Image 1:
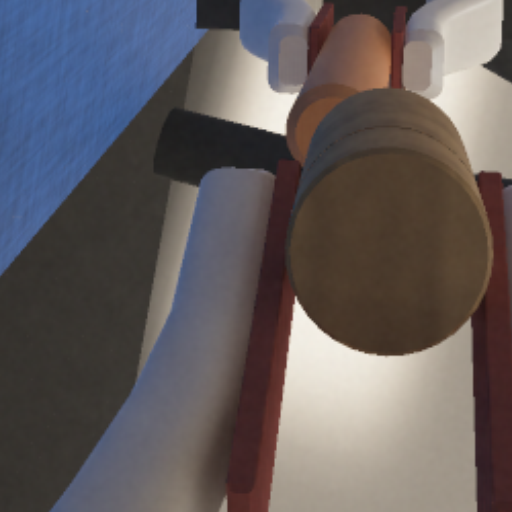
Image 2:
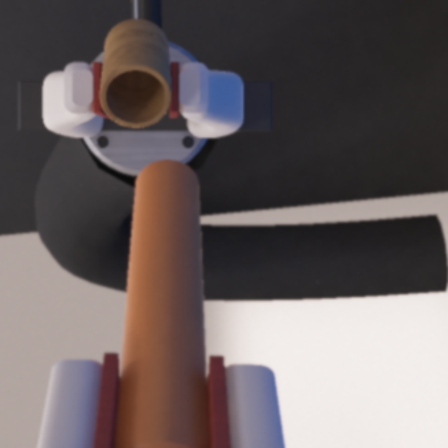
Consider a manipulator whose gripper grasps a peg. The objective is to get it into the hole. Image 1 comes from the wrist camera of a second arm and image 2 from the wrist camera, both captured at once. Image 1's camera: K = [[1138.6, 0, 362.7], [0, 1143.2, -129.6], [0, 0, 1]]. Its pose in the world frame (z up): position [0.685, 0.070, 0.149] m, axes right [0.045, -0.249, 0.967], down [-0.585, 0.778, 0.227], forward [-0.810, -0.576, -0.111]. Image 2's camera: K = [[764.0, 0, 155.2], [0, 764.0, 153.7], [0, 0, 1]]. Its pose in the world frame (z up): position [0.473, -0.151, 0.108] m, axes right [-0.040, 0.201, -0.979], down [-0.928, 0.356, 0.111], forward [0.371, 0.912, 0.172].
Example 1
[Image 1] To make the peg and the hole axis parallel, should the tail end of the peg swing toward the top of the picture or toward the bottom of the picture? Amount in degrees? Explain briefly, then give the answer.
Leading end at (332, 134)
50 mm back along its center line: (352, 68)
If it were straight, that would be at (343, 74)
The difference has a component of 5.7 px toward the top of the picture
At about 5.37 px/mm, that's 5.7 / 5.37 = 1.1 mm
Its tail end leans asin(1.1 / 50) = 1° that way, so its leading end points toward the bottom of the picture
Answer: Down, 1°
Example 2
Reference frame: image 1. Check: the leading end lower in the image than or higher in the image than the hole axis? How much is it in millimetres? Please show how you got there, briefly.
Leading end at (332, 134), hole at (386, 168)
Gap along the axis ≈ 32.7 mm
Pushed straight in, it lands at (321, 198)
Its miss has a component of 30.1 px toward the bottom of the picture
Scale that way ≈ 8.77 px/mm
Offset = 30.1 / 8.77 = 3.4 mm
Answer: Lower, 3.4 mm
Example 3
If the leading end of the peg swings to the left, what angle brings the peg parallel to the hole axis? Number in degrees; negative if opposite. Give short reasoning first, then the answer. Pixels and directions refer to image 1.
Leading end at (332, 134)
50 mm back along its center line: (352, 68)
If it were straight, that would be at (343, 74)
The difference has a component of 9.8 px to the right
At about 5.34 px/mm, that's 9.8 / 5.34 = 1.8 mm
Its tail end leans asin(1.8 / 50) = 2° that way, so its leading end points to the left
Answer: -2
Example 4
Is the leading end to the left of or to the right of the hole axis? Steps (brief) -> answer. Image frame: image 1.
Leading end at (332, 134), hole at (386, 168)
Gap along the axis ≈ 32.7 mm
Pushed straight in, it lands at (321, 198)
Its miss has a component of 65.5 px to the left
Scale that way ≈ 8.71 px/mm
Offset = 65.5 / 8.71 = 7.5 mm
Answer: Left
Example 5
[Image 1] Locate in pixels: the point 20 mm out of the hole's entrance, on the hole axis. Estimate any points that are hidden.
(385, 129)
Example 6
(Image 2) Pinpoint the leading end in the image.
(167, 182)
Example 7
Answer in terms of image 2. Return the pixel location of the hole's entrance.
(135, 97)
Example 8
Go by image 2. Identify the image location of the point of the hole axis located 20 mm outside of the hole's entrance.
(134, 138)
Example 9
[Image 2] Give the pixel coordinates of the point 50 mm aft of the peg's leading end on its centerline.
(164, 347)
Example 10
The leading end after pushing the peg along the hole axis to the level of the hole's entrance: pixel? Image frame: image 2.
(164, 110)
